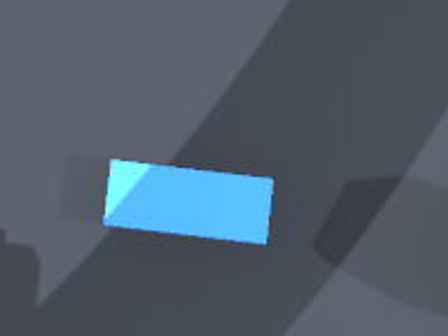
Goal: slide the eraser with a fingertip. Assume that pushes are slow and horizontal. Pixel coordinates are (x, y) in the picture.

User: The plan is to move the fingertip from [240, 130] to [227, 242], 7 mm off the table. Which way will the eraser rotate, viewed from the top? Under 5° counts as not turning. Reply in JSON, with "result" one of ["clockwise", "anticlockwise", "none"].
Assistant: {"result": "clockwise"}
